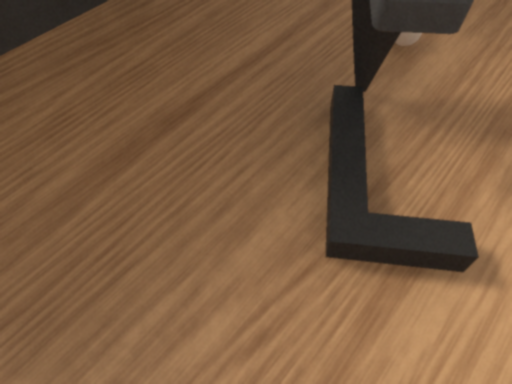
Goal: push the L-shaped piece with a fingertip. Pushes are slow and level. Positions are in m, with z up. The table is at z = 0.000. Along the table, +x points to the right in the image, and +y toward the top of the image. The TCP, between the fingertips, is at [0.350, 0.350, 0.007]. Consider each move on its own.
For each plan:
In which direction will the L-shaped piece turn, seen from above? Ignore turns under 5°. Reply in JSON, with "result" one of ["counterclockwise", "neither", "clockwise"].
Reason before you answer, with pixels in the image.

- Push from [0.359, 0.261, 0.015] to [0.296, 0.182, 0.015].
Center of mass: [365, 183]
Path: [390, 152] to [323, 236]
Looking along the push, its line passes 0.001 m left of the center of mass.
The fingertip meets that side 59° from head-on, so it slides along it, and the force ends up left of the center of mass.
That turns it clockwise.
Answer: {"result": "clockwise"}

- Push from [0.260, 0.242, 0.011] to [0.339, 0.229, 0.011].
Center of mass: [365, 183]
Path: [272, 175] to [371, 186]
The line of the push goes through the center of mass.
That leaves almost no lever to turn it.
Answer: {"result": "neither"}

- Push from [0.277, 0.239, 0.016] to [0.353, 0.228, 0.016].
Center of mass: [365, 183]
Path: [293, 174] to [391, 183]
The line of the push goes through the center of mass.
That leaves almost no lever to turn it.
Answer: {"result": "neither"}

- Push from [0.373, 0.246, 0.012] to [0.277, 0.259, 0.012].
Center of mass: [365, 183]
Path: [409, 168] to [291, 157]
Looking along the push, its line passes 0.021 m right of the center of mass.
Pushing on the right turns it counterclockwise.
Answer: {"result": "counterclockwise"}

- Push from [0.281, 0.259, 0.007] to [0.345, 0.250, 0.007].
Center of mass: [365, 183]
Path: [295, 162] to [373, 168]
Looking along the push, its line passes 0.021 m left of the center of mass.
Pushing on the left turns it clockwise.
Answer: {"result": "clockwise"}
